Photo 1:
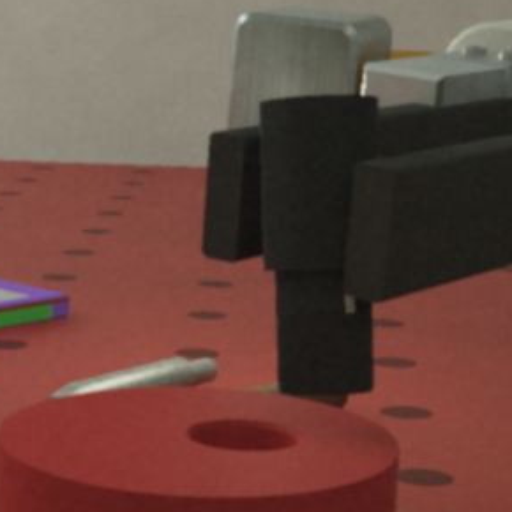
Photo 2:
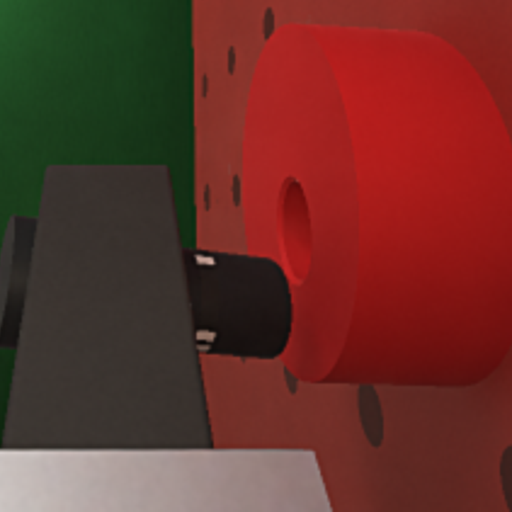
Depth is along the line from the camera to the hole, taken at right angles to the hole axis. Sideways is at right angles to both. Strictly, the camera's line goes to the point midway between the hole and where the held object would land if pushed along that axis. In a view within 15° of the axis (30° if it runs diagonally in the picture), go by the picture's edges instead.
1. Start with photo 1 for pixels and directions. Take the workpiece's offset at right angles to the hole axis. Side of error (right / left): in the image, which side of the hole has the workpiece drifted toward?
Right
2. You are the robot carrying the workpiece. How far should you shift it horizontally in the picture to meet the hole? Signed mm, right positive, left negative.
-12 mm
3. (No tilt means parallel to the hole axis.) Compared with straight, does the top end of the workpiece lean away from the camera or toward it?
away
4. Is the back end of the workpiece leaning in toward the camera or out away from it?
away
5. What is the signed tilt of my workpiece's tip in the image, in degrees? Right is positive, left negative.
4°
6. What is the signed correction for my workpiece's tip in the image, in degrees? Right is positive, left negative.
-4°
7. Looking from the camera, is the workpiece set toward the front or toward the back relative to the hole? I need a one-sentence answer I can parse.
It is set toward the back.
